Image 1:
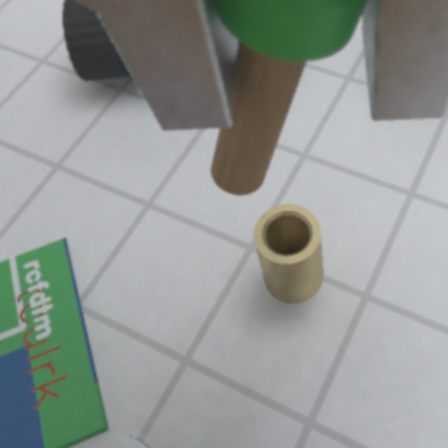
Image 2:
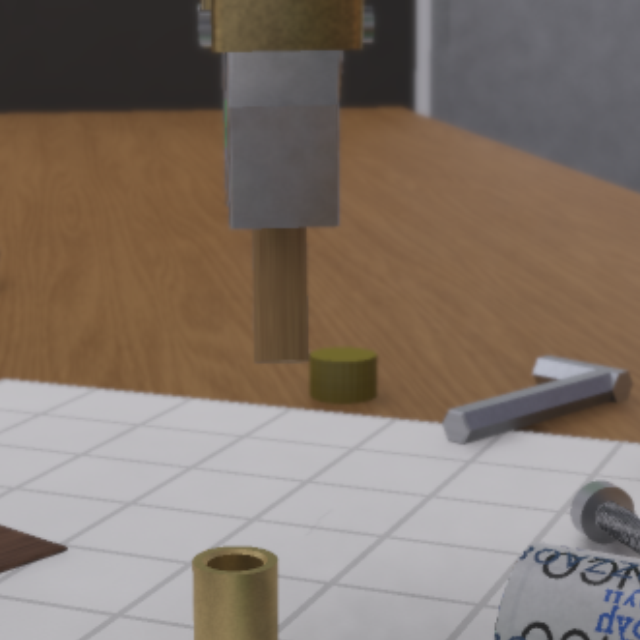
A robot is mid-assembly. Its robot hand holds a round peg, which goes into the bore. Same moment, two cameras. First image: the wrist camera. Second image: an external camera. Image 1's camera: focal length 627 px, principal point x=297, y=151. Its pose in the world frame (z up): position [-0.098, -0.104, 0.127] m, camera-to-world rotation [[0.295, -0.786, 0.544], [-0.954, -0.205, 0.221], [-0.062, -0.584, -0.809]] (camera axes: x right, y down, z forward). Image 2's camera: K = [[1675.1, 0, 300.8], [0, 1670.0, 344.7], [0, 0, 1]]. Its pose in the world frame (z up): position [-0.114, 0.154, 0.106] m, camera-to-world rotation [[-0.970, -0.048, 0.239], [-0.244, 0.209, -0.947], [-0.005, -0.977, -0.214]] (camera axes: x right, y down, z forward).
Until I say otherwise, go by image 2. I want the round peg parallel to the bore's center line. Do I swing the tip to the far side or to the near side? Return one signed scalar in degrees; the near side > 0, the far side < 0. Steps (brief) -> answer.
If it were straight, the round peg would be seen about 77° from end-on
It's seen about 94° from end-on
Its tail end leans 94 - 77 = 17° to the far side, so its tip points to the near side
Answer: -17
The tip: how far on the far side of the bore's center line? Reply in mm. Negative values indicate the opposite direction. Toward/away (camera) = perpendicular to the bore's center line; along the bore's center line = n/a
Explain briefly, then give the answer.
Image 2: tip at x=281, y=362, bore at x=235, y=559
Image 1: tip at x=238, y=171, bore at x=287, y=233
Let g be the gap along the axis, d the offset away from image 2's camera, and s the offset to the right in image 2
s ≈ 7.2 mm
In image 2 it looks 28.6 mm out along the axis: 0.94 g + 0.34 d - 0.01 s = 28.6
In image 1 it looks -5.7 mm across the axis (right is positive): 0.99 d - 0.17 s = -5.7
Solving: g = 32.1 mm, d = -4.5 mm
Answer: -4.5
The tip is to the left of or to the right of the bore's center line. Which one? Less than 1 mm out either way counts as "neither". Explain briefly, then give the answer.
Tip at x=281, y=362, bore at x=235, y=559
Gap along the axis ≈ 32.0 mm
Pushed straight in, it lands at x=283, y=569
Its miss has a component of 47.8 px right
Scale that way ≈ 6.62 px/mm
Offset = 47.8 / 6.62 = 7.2 mm
Answer: right
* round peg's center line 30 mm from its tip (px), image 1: x=281, y=21
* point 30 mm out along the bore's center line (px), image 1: x=272, y=140
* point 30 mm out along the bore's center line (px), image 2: x=232, y=368
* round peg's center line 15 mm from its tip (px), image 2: x=279, y=260
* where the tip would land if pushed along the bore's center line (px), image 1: x=261, y=267
